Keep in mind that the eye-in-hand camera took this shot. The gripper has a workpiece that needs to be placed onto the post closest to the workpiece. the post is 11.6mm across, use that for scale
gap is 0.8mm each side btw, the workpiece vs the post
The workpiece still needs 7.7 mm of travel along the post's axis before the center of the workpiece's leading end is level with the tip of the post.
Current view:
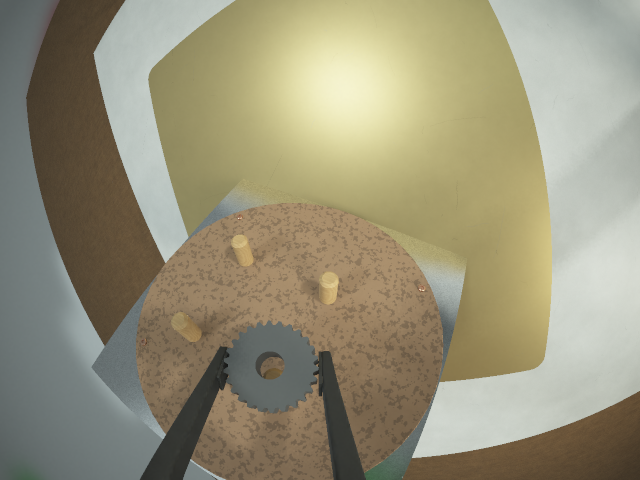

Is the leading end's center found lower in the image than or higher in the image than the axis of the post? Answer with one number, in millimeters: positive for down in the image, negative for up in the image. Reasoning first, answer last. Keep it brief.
Leading end at (274, 369), post at (273, 378)
Gap along the axis ≈ 7.7 mm
Pushed straight on, it lands at (276, 372)
Its miss has a component of 5.7 px up in the image
Scale that way ≈ 1.89 px/mm
Offset = 5.7 / 1.89 = 3.0 mm
=> -3.0
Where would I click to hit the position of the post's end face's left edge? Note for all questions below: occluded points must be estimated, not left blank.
(265, 377)
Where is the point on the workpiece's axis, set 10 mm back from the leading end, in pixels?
(270, 366)
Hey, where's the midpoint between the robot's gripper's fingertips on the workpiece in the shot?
(274, 357)
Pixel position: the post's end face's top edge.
(273, 370)
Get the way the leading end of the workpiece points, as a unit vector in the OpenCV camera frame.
[0.01, 0.59, 0.81]
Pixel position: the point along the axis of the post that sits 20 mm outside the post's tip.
(266, 370)
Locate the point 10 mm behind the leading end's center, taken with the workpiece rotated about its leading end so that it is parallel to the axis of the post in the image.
(270, 365)
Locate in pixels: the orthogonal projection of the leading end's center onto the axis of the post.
(271, 375)
